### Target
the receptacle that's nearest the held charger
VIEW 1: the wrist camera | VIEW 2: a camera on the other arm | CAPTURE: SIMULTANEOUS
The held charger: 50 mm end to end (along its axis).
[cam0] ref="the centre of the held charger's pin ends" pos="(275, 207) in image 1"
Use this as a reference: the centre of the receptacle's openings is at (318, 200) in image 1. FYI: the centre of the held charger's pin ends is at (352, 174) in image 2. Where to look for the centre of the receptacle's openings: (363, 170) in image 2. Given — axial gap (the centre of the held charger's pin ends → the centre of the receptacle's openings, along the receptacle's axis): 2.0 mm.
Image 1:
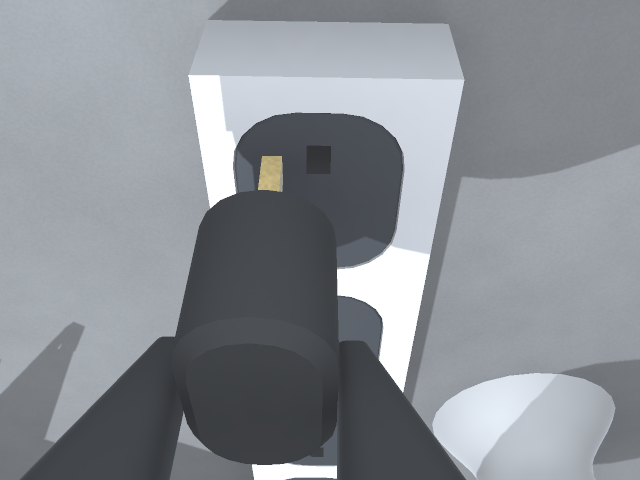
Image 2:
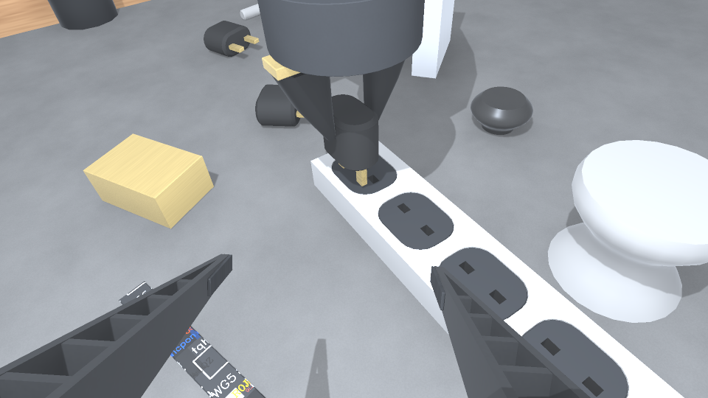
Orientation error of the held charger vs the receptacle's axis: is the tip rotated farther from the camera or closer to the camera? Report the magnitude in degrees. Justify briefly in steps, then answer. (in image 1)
If it were straight, the held charger would be seen about 42° from end-on
It's seen about 41° from end-on
Its rear end leans 42 - 41 = 1° closer to the camera, so its tip points farther from the camera
Answer: farther, 1°
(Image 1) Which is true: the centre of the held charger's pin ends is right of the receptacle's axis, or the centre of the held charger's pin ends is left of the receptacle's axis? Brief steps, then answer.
Tip at (275, 207), receptacle at (318, 200)
Gap along the axis ≈ 2.0 mm
Pushed straight in, it lands at (275, 201)
Its miss has a component of 42.3 px left
Scale that way ≈ 4.56 px/mm
Offset = 42.3 / 4.56 = 9.3 mm
Answer: left
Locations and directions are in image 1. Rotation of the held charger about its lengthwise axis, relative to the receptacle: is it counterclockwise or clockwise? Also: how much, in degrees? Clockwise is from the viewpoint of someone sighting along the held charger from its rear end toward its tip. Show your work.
Across its tip, its midline runs from (266, 207) to (284, 208)
Matched to the receptacle, that would run from (266, 207) to (284, 208)
So it's rolled about 0°
Answer: 0°
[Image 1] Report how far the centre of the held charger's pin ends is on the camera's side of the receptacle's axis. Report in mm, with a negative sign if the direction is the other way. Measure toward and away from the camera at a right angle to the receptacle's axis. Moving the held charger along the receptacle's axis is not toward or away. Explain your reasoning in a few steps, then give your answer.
Image 1: tip at (275, 207), receptacle at (318, 200)
Image 2: tip at (352, 174), receptacle at (363, 170)
Let g be the gap along the axis, d the offset away from image 1's camera, and s the offset to the right in image 1
s ≈ -9.3 mm
In image 1 it looks 2.0 mm out along the axis: 0.66 g + 0.75 d + 0.04 s = 2.0
In image 2 it looks -2.2 mm out along the axis: 0.75 g - 0.58 d + 0.31 s = -2.2
Solving: g = 2.0 mm, d = 1.4 mm
Answer: -1.4
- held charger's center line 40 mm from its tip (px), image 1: (262, 361)
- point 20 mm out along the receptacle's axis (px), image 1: (316, 267)
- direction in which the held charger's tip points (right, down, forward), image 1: [0.00, -0.69, 0.72]
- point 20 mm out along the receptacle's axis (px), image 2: (362, 146)
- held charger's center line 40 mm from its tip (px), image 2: (349, 122)
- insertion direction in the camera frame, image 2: [0.05, 0.70, 0.71]
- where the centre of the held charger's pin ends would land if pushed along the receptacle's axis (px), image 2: (352, 176)
